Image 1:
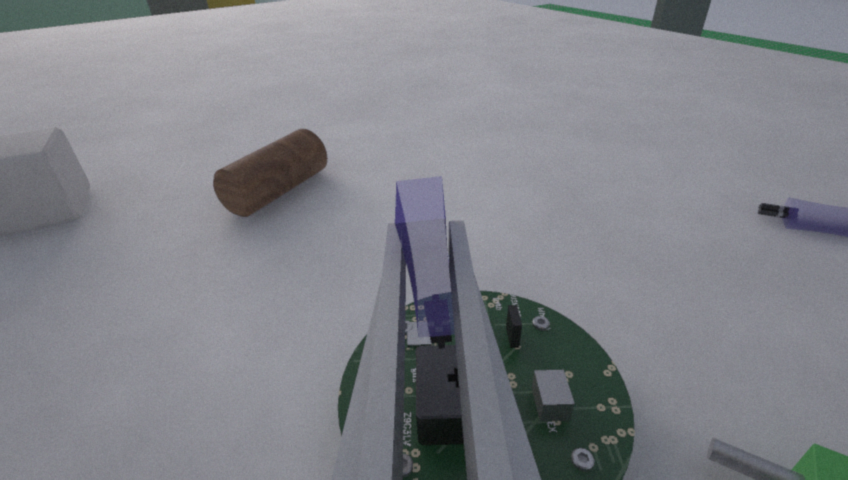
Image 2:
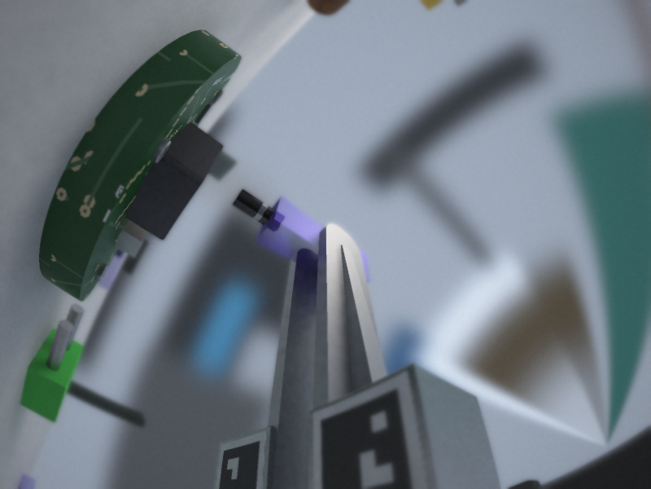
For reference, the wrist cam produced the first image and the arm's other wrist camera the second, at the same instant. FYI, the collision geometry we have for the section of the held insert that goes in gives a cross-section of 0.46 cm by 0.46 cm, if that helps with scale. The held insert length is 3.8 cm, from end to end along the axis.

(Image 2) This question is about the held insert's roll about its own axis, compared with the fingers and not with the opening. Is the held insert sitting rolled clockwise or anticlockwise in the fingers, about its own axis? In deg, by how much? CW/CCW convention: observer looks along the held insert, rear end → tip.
0°
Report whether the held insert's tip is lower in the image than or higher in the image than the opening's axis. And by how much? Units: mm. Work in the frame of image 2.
4.7 mm higher
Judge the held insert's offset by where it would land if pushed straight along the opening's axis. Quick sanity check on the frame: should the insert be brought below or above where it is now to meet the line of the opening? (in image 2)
Below
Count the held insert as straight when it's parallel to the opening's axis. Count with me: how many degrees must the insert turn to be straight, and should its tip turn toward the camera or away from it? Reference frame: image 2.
7 degrees, toward the camera.
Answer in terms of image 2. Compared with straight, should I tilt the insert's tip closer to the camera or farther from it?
Closer to the camera.
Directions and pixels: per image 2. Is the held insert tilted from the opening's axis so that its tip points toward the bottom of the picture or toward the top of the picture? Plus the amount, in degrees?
1° down
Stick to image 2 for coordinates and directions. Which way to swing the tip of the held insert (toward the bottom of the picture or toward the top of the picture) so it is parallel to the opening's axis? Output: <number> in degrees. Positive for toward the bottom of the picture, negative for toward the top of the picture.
-1
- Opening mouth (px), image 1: (459, 377)
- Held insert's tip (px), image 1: (441, 340)
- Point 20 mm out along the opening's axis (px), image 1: (461, 312)
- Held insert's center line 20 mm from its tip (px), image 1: (431, 275)
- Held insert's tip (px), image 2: (236, 196)
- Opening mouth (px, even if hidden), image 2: (193, 191)
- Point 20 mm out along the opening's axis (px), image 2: (262, 237)
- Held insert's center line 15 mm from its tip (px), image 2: (288, 230)
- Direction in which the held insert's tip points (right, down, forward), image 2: [-0.78, -0.52, -0.34]
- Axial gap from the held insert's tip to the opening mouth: 9.2 mm
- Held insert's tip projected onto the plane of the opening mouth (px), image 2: (205, 174)
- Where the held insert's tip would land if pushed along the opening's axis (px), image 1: (441, 367)
